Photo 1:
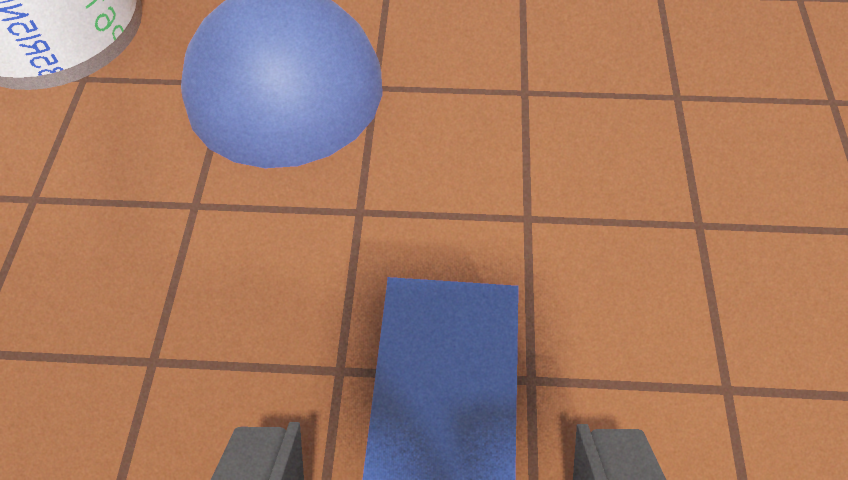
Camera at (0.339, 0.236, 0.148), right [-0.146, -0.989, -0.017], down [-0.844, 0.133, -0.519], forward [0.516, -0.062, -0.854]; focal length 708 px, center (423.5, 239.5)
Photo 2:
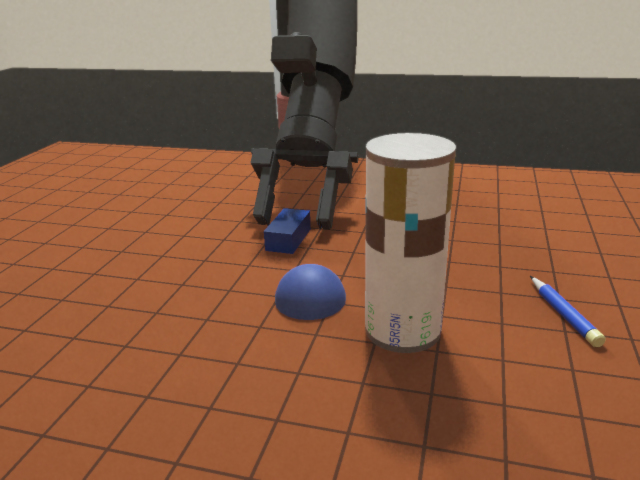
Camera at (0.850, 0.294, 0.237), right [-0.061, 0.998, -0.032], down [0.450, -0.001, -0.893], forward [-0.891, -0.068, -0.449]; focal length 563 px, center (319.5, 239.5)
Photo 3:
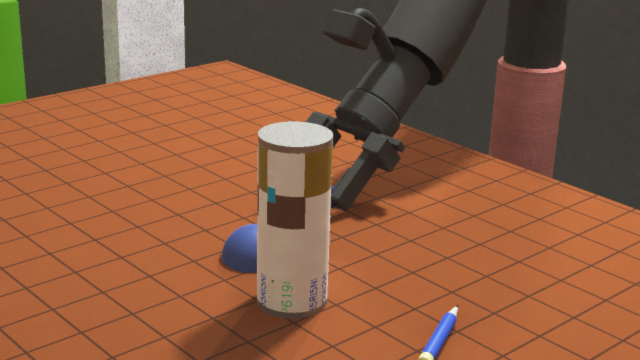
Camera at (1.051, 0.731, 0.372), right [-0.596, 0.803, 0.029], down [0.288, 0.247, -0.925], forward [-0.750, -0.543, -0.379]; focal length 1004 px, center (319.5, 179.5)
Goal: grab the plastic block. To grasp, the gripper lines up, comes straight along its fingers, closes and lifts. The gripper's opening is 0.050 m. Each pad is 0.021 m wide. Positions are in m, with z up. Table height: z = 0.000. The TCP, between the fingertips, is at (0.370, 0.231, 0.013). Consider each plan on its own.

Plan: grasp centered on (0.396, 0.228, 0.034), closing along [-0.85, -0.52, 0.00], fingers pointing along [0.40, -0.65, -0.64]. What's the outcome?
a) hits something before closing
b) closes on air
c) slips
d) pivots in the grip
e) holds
b

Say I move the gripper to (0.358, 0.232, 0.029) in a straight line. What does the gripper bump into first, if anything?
Nothing

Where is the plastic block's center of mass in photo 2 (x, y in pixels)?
(288, 230)

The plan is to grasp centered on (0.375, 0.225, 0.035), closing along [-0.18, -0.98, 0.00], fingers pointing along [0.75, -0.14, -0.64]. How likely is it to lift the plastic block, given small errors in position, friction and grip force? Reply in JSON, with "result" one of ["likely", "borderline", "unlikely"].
{"result": "unlikely"}

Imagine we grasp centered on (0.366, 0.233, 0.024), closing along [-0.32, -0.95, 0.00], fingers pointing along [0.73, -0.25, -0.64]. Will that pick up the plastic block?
Yes

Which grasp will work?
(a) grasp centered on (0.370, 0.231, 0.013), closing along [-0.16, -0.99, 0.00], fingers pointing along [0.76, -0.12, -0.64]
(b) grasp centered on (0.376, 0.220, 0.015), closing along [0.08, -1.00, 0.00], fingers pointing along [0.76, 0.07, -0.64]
(a)

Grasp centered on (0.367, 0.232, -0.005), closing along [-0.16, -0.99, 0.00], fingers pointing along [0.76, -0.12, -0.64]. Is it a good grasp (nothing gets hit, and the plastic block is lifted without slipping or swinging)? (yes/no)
no

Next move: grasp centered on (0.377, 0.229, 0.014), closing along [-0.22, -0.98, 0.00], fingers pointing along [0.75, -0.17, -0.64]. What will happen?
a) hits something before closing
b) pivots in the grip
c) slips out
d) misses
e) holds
e

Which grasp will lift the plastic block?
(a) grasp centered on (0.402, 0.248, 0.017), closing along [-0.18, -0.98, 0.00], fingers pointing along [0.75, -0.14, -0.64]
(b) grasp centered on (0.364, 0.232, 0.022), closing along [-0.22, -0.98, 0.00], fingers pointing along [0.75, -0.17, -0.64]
(b)
